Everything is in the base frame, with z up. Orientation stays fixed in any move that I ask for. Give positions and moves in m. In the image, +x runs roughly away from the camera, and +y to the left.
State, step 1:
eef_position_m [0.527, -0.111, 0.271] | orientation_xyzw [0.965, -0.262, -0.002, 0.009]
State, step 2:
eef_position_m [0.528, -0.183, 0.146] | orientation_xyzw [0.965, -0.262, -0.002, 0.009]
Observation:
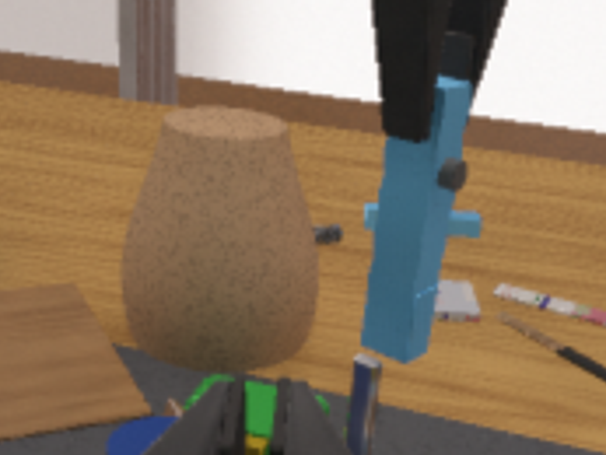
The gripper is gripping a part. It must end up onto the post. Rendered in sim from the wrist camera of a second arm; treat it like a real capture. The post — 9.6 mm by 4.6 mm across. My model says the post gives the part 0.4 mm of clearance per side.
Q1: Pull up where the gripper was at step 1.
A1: [0.527, -0.111, 0.271]
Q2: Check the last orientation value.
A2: [0.965, -0.262, -0.002, 0.009]
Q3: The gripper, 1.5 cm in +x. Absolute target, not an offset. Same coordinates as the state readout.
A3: [0.543, -0.183, 0.146]
